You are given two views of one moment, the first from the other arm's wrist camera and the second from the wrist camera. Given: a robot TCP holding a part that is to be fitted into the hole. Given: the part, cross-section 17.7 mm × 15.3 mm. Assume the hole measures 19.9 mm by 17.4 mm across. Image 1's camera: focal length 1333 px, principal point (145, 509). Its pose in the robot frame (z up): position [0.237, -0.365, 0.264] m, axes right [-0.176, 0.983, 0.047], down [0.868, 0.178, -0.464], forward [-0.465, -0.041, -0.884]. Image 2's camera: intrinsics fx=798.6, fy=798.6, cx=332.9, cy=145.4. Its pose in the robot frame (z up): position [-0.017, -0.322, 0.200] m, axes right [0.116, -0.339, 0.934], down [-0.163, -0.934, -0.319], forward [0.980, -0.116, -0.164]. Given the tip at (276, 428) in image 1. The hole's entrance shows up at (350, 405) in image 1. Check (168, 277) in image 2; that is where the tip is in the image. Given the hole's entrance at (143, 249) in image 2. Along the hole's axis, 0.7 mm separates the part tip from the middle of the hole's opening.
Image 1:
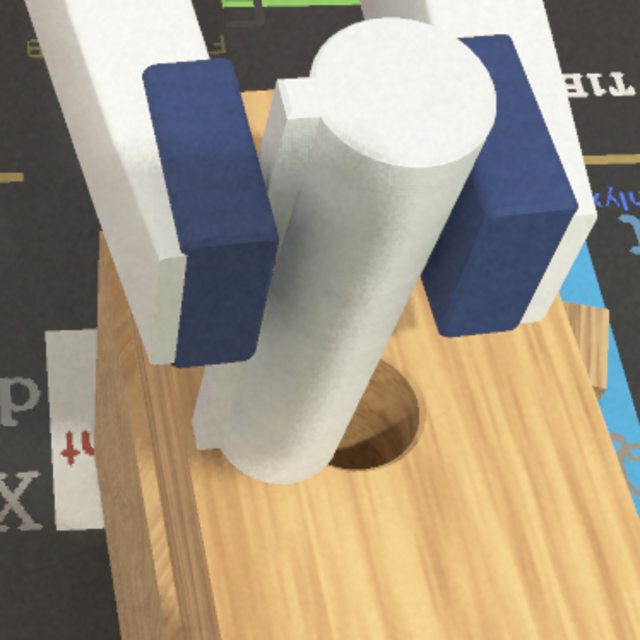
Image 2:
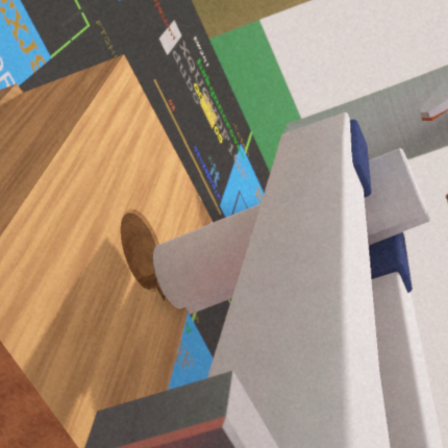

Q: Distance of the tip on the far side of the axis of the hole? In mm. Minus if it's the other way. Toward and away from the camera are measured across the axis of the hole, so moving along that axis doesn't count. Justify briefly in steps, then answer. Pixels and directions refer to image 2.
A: Image 2: tip at (168, 277), hole at (143, 249)
Image 1: tip at (276, 428), hole at (350, 405)
Let g be the gap along the axis, d the offset away from image 2's camera, and s the offset downward in image 2
s ≈ 7.4 mm
In image 2 it looks 3.5 mm out along the axis: 0.91 g + 0.41 d - 0.01 s = 3.5
In image 1 it looks -5.4 mm out along the axis: 0.56 g - 0.83 d + 0.02 s = -5.4
Solving: g = 0.7 mm, d = 7.2 mm
Final answer: 7.2

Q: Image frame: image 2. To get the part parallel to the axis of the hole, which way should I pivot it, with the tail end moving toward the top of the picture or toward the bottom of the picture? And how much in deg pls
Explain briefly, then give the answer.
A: Tip at (168, 277)
50 mm back along its center line: (373, 196)
If it were straight, that would be at (377, 209)
The difference has a component of 13.5 px toward the top of the picture
At about 4.62 px/mm, that's 13.5 / 4.62 = 2.9 mm
Its tail end leans asin(2.9 / 50) = 3° that way, so its tip points toward the bottom of the picture
Final answer: Down, 3°

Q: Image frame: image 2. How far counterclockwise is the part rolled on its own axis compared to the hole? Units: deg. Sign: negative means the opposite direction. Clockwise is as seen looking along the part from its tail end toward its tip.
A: 1

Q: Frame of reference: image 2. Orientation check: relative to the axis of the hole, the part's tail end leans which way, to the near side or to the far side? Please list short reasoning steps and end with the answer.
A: If it were straight, the part would be seen about 67° from end-on
It's seen about 69° from end-on
Its tail end leans 69 - 67 = 2° to the far side, so its tip points to the near side
Final answer: Far side
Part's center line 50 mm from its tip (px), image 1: (376, 163)
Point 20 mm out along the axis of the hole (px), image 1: (383, 308)
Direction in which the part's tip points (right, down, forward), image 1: [-0.08, 0.40, 0.91]
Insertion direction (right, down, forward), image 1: [-0.05, 0.46, 0.88]
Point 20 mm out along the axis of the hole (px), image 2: (226, 222)
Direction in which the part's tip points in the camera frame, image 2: [-0.92, 0.37, 0.11]
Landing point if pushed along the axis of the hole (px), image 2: (165, 277)
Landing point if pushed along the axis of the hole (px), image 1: (275, 431)
